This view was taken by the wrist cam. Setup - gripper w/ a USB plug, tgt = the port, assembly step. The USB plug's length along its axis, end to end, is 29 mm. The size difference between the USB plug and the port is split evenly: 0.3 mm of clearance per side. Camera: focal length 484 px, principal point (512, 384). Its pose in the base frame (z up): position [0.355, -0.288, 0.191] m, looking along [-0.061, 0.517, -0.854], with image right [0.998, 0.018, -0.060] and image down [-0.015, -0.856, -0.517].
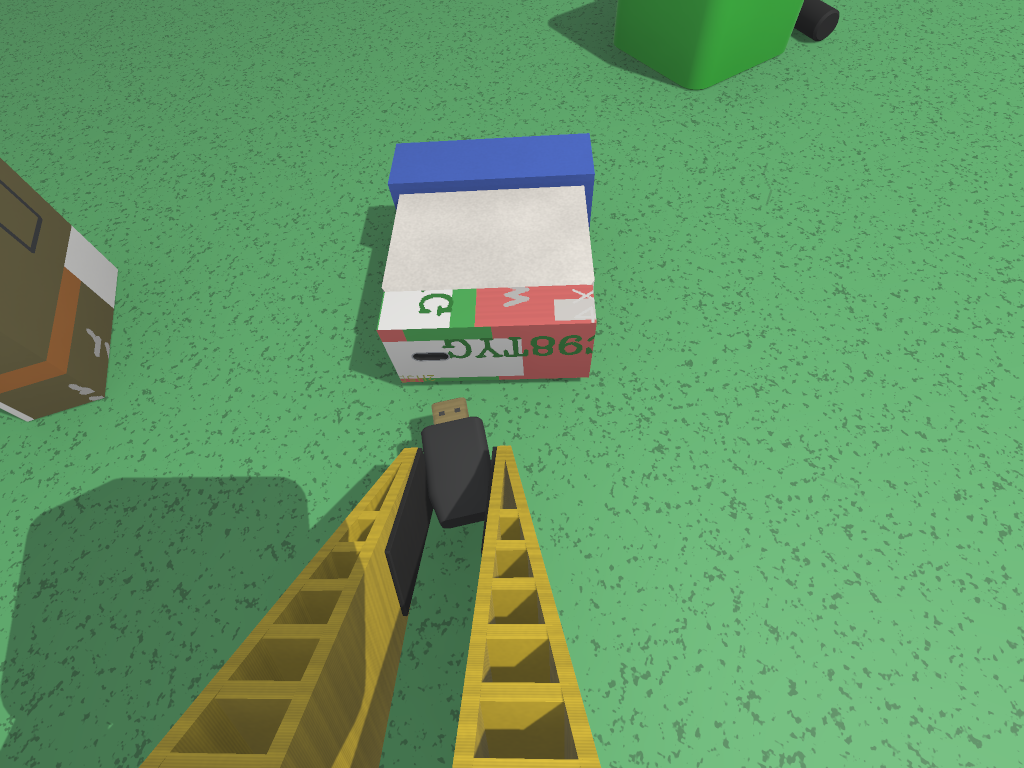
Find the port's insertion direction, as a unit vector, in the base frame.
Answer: [-0.01, 1.00, 0.00]
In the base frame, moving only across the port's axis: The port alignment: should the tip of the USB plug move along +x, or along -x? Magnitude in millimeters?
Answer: 5.2 mm -x
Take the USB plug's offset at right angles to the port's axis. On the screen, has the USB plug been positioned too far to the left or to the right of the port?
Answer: It has been positioned too far to the right.
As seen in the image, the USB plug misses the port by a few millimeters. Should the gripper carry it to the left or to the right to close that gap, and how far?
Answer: To the left, 5.3 mm
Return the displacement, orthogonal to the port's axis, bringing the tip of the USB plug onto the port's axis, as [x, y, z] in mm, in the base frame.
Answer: [-5.2, -0.1, 0.9]
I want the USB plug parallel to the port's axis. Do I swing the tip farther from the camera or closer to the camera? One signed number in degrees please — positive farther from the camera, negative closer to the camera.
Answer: -2
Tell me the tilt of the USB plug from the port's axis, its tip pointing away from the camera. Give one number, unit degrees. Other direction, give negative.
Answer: +2
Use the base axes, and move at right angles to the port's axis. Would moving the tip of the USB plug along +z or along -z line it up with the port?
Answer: +z
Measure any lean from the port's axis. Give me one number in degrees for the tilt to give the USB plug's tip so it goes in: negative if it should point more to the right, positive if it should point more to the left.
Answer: -12°
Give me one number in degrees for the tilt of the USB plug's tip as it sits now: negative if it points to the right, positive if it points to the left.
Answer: +12°
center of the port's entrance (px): (430, 356)
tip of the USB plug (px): (448, 402)
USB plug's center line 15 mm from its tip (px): (458, 460)
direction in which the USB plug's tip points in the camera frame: [-0.21, -0.84, 0.51]
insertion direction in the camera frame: [0.01, -0.86, 0.52]
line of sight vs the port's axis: 56°
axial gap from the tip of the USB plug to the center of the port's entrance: 12.6 mm
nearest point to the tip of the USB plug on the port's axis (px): (425, 400)
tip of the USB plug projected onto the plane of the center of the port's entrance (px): (452, 358)
